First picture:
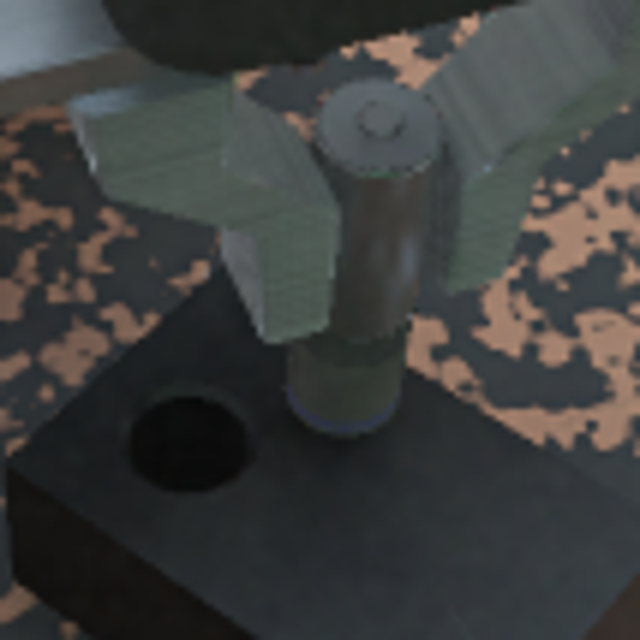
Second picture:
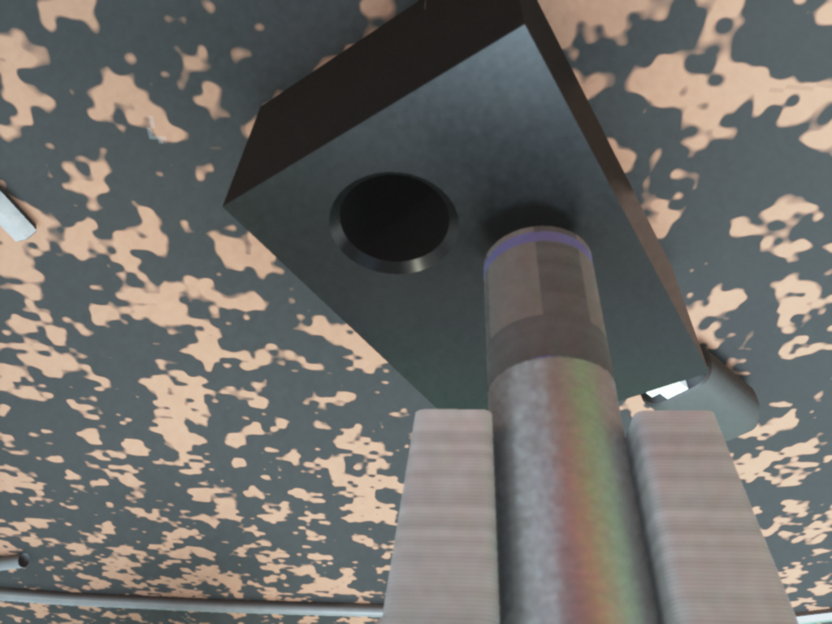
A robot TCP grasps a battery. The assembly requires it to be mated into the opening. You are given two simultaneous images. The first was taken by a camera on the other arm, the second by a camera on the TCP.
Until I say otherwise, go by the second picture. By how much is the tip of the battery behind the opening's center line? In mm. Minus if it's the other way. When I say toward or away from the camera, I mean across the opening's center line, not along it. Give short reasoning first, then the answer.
The second picture: tip at (536, 263), opening at (394, 226)
The first picture: tip at (342, 390), opening at (188, 437)
Let g be the gap along the axis, d the offset away from the second picture's camera, and s the offset to the right in the second picture
s ≈ 19.2 mm
In the second picture it looks 3.2 mm out along the axis: 0.63 g + 0.77 d - 0.13 s = 3.2
In the first picture it looks 6.5 mm out along the axis: 0.61 g - 0.73 d + 0.31 s = 6.5
Solving: g = 4.9 mm, d = 3.4 mm
So: 3.4
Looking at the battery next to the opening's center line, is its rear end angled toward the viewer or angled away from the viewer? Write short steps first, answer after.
If it were straight, the battery would be seen about 43° from end-on
It's seen about 46° from end-on
Its rear end leans 46 - 43 = 3° away from the viewer, so its tip points toward the viewer
So: away
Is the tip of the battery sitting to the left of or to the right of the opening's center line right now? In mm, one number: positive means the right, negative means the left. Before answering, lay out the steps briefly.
Tip at (536, 263), opening at (394, 226)
Gap along the axis ≈ 4.9 mm
Pushed straight in, it lands at (533, 239)
Its miss has a component of 138.8 px to the right
Scale that way ≈ 7.23 px/mm
Offset = 138.8 / 7.23 = 19.2 mm
So: 19.2
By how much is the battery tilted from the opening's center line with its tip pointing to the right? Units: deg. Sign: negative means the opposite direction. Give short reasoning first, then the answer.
Tip at (536, 263)
30 mm back along its center line: (559, 469)
If it were straight, that would be at (565, 460)
The difference has a component of 5.1 px to the left
At about 9.77 px/mm, that's 5.1 / 9.77 = 0.5 mm
Its rear end leans asin(0.5 / 30) = 1° that way, so its tip points to the right
So: 1
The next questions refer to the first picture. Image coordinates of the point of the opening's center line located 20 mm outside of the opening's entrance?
(191, 335)
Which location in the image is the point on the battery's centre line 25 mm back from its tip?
(359, 268)
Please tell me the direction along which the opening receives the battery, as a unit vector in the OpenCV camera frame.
[-0.04, 0.62, 0.78]
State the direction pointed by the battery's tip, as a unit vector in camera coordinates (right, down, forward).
[-0.04, 0.57, 0.82]
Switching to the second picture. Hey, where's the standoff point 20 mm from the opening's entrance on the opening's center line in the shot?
(385, 335)
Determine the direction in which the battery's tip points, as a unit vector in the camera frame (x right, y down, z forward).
[0.04, -0.77, 0.64]
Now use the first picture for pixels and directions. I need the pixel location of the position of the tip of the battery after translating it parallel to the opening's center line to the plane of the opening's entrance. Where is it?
(339, 414)
